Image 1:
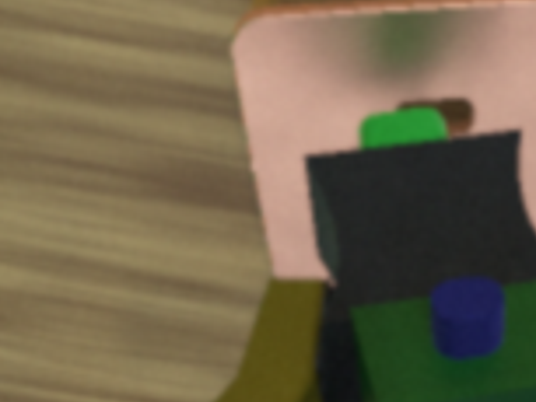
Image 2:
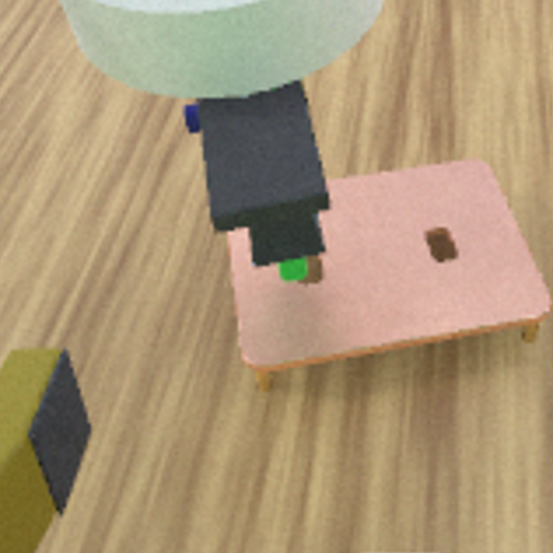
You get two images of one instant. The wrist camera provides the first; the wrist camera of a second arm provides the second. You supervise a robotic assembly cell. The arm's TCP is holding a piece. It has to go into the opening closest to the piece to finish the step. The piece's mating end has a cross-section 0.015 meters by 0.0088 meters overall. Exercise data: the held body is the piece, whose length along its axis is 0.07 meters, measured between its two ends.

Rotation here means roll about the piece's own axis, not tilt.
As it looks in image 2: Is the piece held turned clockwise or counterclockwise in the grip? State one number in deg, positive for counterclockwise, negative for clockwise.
0
